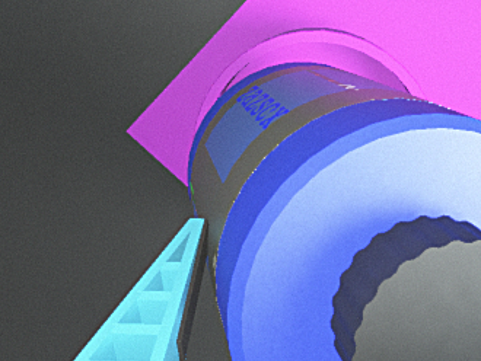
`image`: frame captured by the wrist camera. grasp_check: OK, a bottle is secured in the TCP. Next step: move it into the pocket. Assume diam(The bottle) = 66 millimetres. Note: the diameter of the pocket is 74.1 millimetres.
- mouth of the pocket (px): (315, 155)
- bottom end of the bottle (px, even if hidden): (298, 171)
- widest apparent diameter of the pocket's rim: 225 px
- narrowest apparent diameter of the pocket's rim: 218 px
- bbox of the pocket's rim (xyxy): [203, 42, 427, 260]
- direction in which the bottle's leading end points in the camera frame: [-0.26, -0.22, 0.94]
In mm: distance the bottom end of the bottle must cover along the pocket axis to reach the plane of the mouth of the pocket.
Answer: Hard to tell when looking along the axis: probably 12 to 35 mm. A look from the side would help.
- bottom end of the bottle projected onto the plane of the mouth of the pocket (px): (300, 156)
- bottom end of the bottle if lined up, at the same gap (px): (314, 169)
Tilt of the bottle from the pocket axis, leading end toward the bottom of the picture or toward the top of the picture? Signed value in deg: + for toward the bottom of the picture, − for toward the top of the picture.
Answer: -1.2
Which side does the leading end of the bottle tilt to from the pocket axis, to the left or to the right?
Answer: left
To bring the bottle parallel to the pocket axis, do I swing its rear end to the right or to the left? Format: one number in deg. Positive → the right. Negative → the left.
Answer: -15.5
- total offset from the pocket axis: 5 mm
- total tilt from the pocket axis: 15.5°
